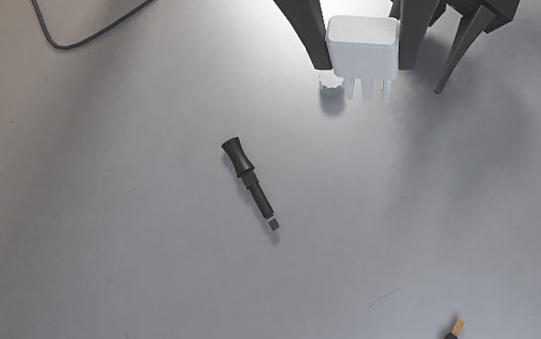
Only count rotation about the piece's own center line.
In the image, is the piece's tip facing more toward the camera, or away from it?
away

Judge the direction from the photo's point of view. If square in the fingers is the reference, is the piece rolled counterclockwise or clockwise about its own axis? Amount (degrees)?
4 deg clockwise
